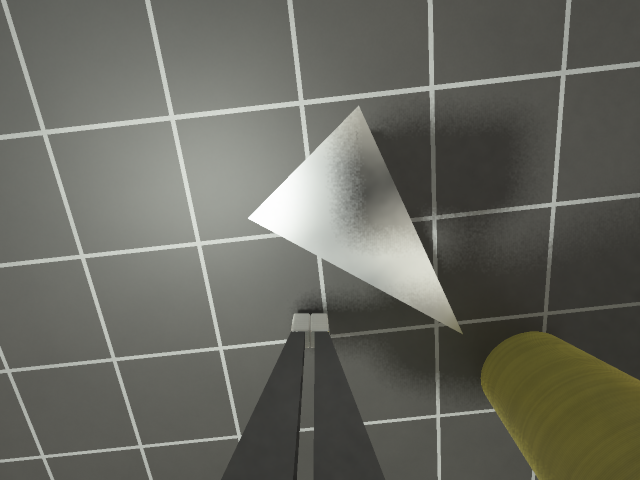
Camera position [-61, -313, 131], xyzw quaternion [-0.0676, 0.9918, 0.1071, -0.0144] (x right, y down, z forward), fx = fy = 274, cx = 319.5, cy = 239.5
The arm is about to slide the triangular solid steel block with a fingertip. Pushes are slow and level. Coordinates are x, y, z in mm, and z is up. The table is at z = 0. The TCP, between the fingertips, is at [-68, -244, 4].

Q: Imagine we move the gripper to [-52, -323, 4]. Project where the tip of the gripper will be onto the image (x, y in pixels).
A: [298, 155]

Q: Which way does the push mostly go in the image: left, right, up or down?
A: up

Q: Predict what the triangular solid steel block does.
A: It slides, and turns clockwise by about 40° (seen from above).

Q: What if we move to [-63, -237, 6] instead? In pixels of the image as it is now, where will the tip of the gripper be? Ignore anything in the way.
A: [299, 334]

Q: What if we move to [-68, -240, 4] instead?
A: [309, 328]

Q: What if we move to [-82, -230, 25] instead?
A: [337, 376]
